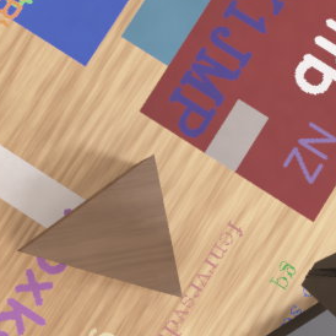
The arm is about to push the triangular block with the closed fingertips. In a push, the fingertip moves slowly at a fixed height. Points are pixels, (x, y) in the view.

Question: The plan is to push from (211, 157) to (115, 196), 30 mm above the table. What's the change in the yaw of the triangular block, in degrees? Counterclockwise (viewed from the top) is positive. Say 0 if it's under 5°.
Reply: 34
